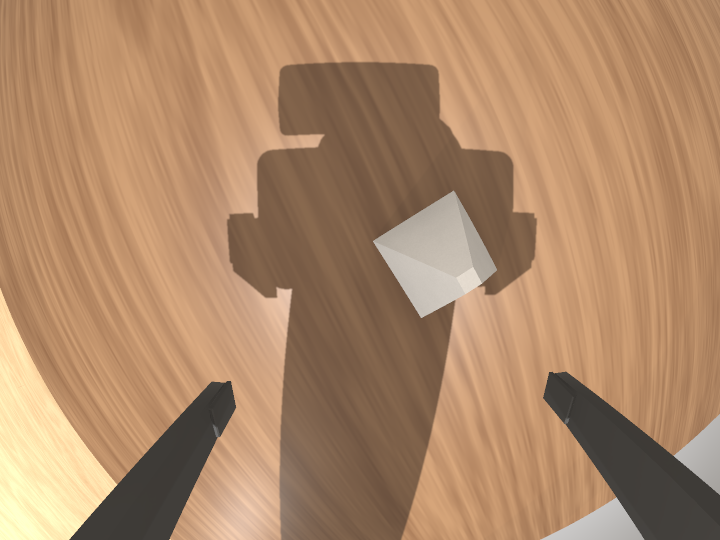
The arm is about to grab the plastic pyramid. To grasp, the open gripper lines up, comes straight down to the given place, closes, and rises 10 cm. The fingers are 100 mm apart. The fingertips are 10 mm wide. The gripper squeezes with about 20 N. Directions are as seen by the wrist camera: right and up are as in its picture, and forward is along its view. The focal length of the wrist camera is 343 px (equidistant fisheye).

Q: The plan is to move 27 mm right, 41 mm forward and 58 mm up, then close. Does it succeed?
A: No

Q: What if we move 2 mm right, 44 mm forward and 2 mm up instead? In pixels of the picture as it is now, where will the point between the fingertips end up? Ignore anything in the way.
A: (390, 356)

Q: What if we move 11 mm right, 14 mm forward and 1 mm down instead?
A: (424, 386)

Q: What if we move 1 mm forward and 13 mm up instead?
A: (396, 356)

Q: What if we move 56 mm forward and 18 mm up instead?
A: (384, 313)

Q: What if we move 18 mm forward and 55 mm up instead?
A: (391, 220)

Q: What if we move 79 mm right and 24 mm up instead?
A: (614, 309)

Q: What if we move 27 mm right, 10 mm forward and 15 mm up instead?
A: (474, 341)

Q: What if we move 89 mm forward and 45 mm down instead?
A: (378, 413)
